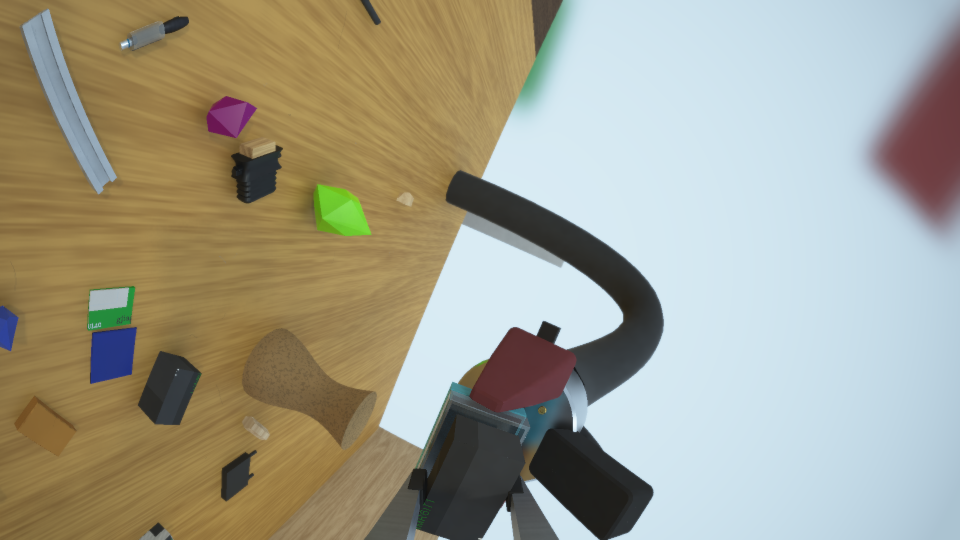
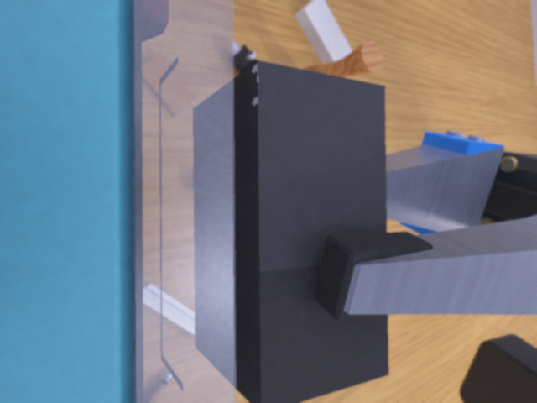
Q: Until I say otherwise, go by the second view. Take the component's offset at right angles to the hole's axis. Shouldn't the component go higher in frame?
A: Yes

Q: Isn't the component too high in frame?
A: No
